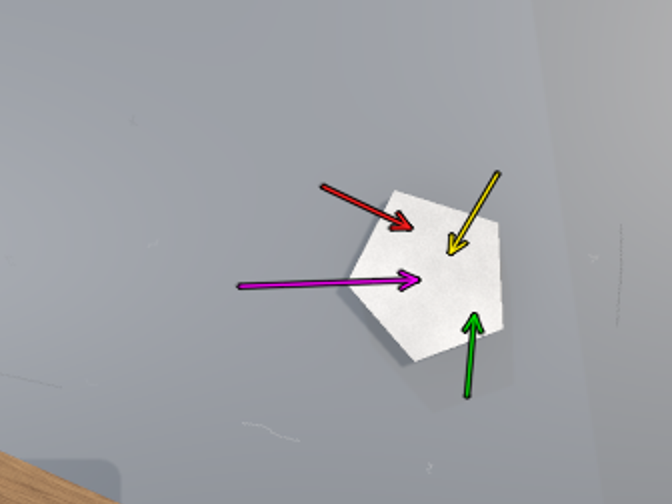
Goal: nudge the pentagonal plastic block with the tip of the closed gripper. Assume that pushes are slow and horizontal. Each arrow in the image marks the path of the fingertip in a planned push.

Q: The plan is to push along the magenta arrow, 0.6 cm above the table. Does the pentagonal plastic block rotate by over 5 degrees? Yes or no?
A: No
